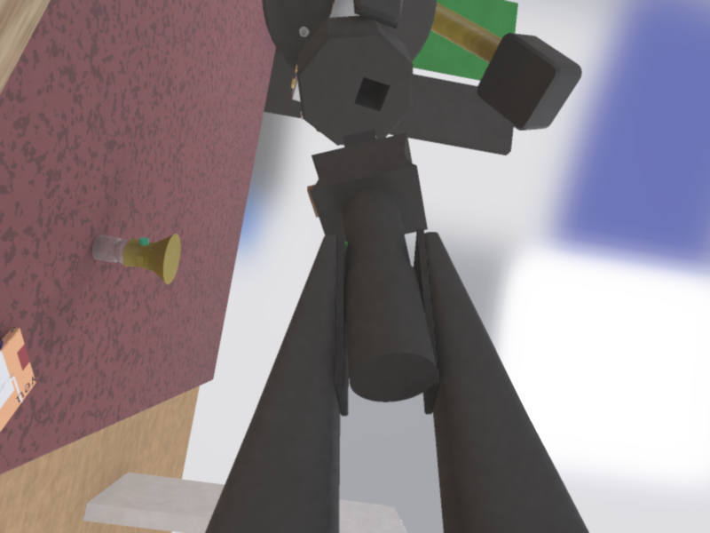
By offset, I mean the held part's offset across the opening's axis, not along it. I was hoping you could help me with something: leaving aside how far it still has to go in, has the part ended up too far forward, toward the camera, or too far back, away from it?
forward
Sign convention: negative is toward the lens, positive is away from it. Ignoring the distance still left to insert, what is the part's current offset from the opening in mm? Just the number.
-3.2
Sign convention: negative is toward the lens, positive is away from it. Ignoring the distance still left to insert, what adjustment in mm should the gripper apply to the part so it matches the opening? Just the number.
3.2
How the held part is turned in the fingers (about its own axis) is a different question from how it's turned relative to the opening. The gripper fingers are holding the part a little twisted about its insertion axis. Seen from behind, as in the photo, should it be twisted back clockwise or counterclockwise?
Clockwise
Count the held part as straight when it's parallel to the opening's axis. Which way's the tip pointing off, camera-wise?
Away from the camera.
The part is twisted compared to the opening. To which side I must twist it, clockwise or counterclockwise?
Clockwise
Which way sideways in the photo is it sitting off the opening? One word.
left
